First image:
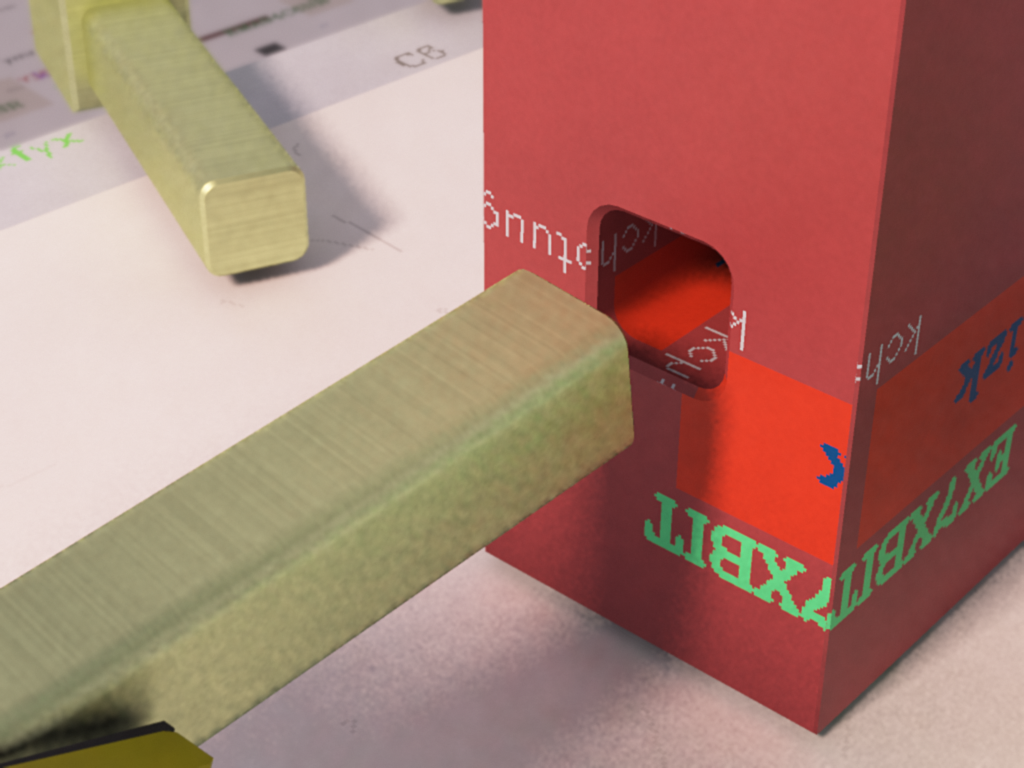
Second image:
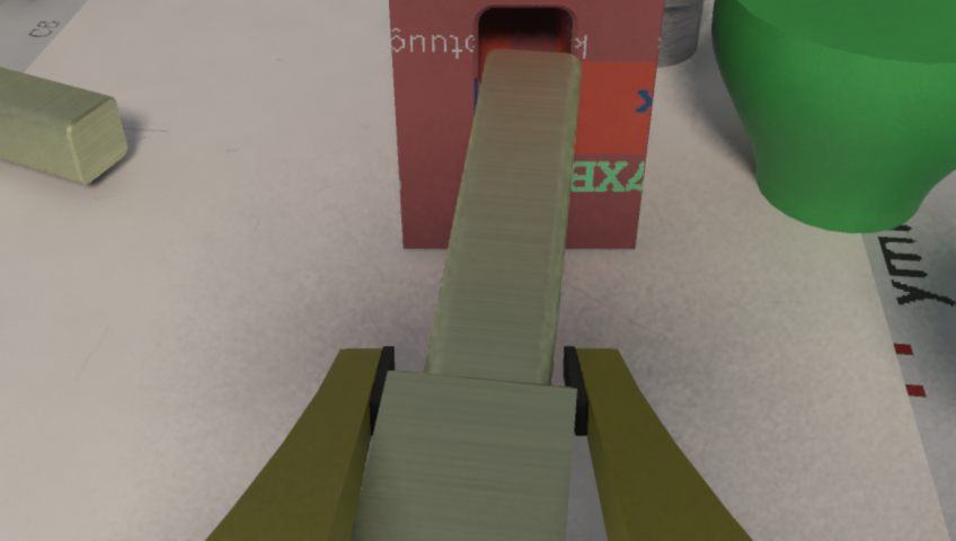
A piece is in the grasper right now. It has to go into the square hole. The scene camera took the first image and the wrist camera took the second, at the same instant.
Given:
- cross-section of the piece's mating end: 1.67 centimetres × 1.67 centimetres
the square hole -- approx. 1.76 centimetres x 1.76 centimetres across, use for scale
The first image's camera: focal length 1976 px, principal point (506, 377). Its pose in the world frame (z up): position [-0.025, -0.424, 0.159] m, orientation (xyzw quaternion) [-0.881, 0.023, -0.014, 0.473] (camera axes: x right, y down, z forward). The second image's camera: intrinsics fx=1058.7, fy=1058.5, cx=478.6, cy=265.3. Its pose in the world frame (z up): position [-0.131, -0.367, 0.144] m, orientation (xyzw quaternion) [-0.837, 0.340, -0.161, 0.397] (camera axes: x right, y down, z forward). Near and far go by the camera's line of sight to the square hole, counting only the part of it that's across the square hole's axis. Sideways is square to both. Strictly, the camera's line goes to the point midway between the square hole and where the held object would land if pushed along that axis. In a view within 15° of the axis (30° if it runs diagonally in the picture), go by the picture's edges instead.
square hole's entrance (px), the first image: (656, 303)
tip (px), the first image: (577, 355)
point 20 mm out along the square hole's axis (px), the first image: (535, 381)
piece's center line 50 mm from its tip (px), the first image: (176, 617)
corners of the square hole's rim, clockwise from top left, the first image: (594, 205), (728, 259), (717, 401), (590, 343)
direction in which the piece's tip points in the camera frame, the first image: [0.74, -0.48, 0.47]
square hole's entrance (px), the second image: (524, 53)
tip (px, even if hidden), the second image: (532, 87)
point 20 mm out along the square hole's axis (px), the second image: (528, 107)
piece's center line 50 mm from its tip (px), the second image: (501, 299)
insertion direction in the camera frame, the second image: [0.00, -0.63, 0.77]
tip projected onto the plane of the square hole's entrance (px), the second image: (529, 49)
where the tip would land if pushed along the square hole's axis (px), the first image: (663, 300)
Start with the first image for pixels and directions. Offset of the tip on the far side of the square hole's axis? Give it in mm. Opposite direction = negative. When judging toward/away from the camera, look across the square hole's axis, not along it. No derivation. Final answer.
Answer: -1
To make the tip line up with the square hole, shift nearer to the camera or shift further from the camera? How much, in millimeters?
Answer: further, 1 mm
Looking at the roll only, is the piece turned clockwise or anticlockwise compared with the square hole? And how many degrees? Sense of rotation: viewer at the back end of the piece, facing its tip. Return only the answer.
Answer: 0 degrees
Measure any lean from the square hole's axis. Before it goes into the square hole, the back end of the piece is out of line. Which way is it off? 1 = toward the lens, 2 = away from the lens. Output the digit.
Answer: 2
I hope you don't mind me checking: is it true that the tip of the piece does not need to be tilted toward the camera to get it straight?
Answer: Yes
